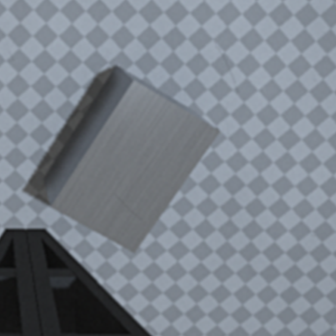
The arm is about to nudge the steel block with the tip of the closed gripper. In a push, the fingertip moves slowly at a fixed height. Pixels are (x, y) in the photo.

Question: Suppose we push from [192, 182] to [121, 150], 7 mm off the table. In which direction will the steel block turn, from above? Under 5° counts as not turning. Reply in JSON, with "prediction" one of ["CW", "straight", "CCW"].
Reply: {"prediction": "straight"}
